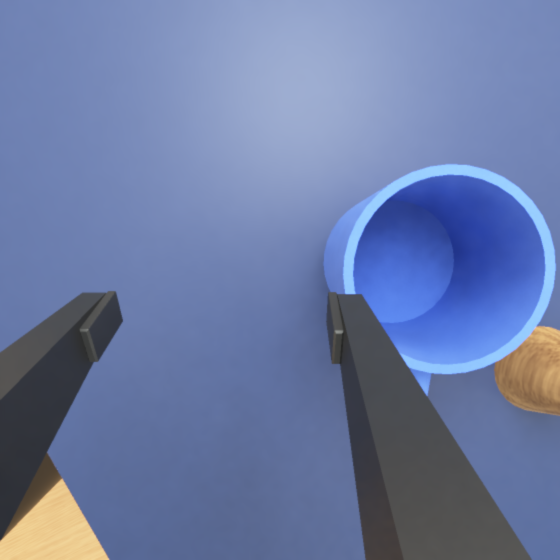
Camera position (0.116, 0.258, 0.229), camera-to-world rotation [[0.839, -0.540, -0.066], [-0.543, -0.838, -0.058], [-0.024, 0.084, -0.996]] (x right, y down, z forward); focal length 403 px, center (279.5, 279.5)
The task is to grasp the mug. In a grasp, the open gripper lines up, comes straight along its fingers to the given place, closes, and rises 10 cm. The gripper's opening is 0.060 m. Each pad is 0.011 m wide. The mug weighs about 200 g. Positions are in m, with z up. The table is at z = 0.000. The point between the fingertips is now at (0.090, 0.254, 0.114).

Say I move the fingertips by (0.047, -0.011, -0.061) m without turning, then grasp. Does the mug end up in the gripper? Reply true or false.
true
